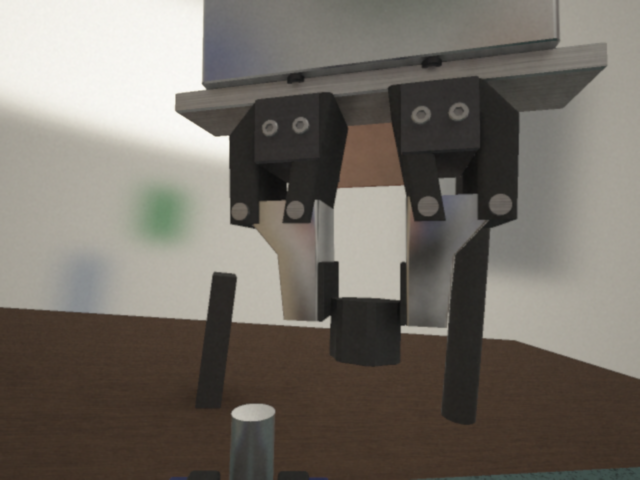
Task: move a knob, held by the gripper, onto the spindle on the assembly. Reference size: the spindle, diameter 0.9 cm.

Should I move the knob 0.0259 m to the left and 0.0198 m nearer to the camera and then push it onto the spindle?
Yes. It's already straight, so go ahead.

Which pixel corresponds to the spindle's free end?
(253,412)

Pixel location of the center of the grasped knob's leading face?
(365,357)

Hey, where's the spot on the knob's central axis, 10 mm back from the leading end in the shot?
(366,319)

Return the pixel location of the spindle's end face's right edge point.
(274,412)

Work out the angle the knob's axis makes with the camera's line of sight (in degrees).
77.7

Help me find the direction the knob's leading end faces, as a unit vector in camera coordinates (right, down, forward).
[-0.04, 0.99, -0.10]

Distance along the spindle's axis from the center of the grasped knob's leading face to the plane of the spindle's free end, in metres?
0.0067 m

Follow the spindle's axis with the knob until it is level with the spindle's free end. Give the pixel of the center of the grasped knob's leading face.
(365,383)
